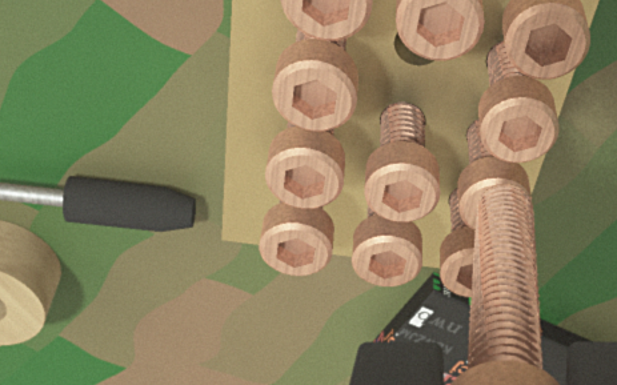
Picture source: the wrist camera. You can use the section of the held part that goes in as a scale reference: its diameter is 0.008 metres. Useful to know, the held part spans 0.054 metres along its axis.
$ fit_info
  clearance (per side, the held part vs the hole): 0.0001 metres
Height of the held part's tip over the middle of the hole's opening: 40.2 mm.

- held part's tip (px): [505, 208]
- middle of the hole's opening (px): [418, 44]
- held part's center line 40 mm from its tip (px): [505, 369]
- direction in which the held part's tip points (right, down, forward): [0.00, -0.51, 0.86]
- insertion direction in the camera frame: [-0.07, -0.73, 0.68]
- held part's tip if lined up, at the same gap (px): [421, 199]
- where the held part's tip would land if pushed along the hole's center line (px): [487, 53]
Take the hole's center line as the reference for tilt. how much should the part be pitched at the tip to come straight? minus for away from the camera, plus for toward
+16°
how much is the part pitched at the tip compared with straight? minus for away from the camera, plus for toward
-16°
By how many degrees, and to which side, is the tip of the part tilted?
4° to the right
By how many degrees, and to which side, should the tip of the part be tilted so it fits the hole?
4° to the left
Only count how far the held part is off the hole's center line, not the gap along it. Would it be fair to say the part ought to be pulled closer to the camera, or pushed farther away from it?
pulled
